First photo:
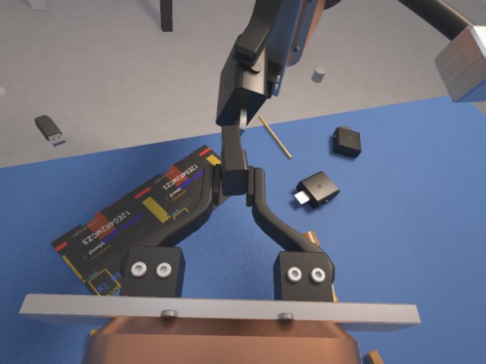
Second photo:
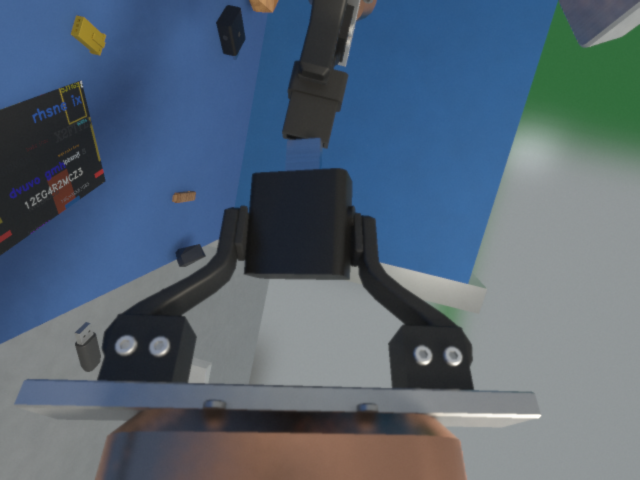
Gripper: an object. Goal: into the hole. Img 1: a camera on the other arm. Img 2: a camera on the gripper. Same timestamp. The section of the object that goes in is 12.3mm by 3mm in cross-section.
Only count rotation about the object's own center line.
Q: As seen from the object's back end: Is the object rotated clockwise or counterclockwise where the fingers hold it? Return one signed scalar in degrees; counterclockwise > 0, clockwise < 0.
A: +19.0
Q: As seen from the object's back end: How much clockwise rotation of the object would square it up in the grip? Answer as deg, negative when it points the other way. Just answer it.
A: +19.0
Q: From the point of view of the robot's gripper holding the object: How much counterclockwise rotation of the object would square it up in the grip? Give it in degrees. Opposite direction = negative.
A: -19.0
